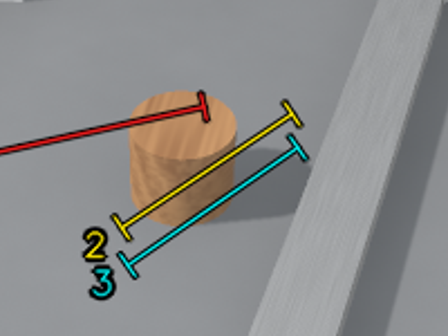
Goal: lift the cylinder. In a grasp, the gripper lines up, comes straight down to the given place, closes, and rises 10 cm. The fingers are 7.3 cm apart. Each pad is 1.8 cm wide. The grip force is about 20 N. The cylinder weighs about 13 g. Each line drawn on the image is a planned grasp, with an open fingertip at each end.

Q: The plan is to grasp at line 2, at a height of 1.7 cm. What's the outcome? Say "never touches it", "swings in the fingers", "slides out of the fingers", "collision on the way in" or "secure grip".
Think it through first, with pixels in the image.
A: Open fingertips: (121, 227) and (292, 114)
Way in: clear.
The fingers overlap it by 1.0 cm from their tips.
Width at the pads: 3.1 cm
Once gripped, the pads press on it about 10° from head-on.
Weight: about 13 g
Center of mass: (182, 158), 1.0 cm horizontally from the middle of where it's gripped
The pads can hold that.
Answer: secure grip
